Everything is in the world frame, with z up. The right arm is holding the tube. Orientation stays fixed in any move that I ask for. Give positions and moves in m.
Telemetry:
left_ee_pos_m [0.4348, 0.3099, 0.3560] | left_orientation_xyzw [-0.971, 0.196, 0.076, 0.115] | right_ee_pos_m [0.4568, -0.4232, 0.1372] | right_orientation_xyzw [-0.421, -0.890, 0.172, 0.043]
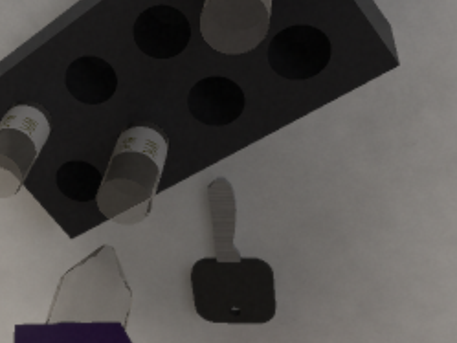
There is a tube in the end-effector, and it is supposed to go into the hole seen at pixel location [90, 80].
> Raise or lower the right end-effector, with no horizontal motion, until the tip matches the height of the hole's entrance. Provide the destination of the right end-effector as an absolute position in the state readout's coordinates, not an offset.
[0.4568, -0.4232, 0.0617]
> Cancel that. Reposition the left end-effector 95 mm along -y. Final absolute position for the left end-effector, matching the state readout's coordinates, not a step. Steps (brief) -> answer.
Now at [0.4348, 0.3099, 0.3560]
Move by [0.0000, -0.0950, 0.0000]
x: 0.4348 + 0.0000 = 0.4348
y: 0.3099 - 0.0950 = 0.2149
z: 0.3560 + 0.0000 = 0.3560
Answer: [0.4348, 0.2149, 0.3560]
